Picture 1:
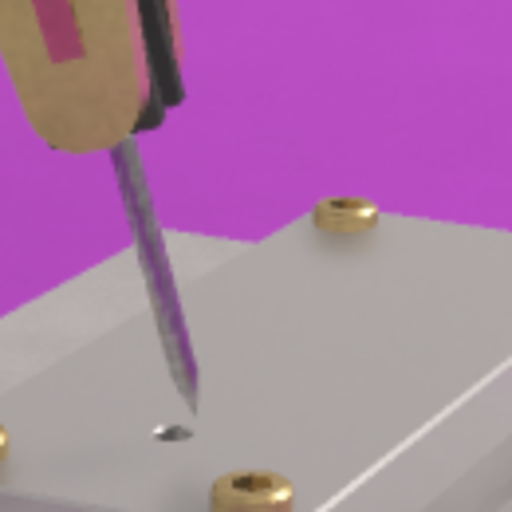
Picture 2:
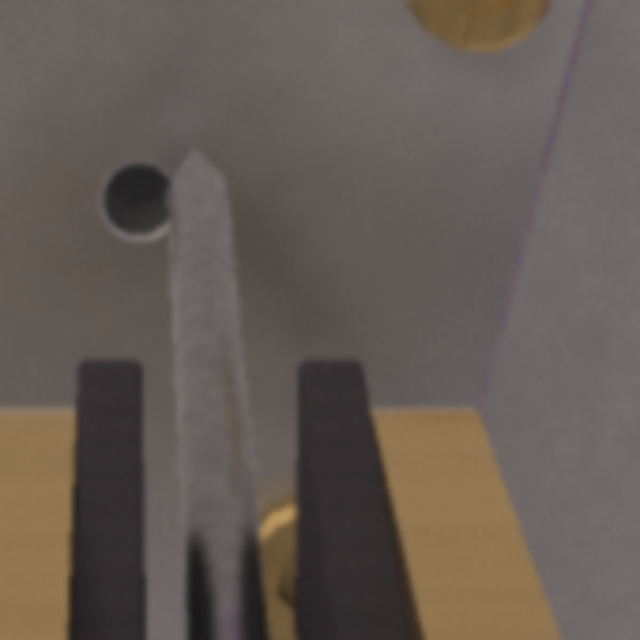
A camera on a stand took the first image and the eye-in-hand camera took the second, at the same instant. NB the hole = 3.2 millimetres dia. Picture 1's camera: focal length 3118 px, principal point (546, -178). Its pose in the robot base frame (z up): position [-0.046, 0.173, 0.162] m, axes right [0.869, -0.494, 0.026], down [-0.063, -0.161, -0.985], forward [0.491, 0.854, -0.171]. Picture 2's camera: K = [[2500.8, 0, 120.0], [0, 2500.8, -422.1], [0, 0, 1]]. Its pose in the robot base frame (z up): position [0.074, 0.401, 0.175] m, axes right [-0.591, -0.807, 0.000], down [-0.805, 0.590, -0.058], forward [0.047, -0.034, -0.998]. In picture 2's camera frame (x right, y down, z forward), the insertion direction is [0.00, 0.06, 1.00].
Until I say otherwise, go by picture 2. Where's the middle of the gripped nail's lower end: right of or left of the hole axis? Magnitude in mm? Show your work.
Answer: Tip at (195, 154), hole at (139, 200)
Gap along the axis ≈ 2.9 mm
Pushed straight in, it lands at (193, 143)
Its miss has a component of 54.3 px right
Scale that way ≈ 22.4 px/mm
Offset = 54.3 / 22.4 = 2.4 mm
Answer: 2.4 mm right
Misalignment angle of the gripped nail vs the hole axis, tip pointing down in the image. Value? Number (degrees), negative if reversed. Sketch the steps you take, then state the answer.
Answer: Tip at (195, 154)
30 mm back along its center line: (222, 562)
If it were straight, that would be at (223, 317)
The difference has a component of 254.4 px down in the image
At about 32.14 px/mm, that's 254.4 / 32.14 = 7.9 mm
Its back end leans asin(7.9 / 30) = 15° that way, so its tip points up in the image
Answer: -15
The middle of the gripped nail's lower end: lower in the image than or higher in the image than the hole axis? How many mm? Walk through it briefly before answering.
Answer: Tip at (195, 154), hole at (139, 200)
Gap along the axis ≈ 2.9 mm
Pushed straight in, it lands at (193, 143)
Its miss has a component of 57.1 px up in the image
Scale that way ≈ 22.67 px/mm
Offset = 57.1 / 22.67 = 2.5 mm
Answer: 2.5 mm higher
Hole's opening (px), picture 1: (173, 433)
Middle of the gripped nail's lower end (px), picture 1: (195, 414)
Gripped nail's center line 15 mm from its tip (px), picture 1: (151, 250)
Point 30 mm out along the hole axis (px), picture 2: (145, 375)
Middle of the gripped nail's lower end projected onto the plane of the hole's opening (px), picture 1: (195, 445)
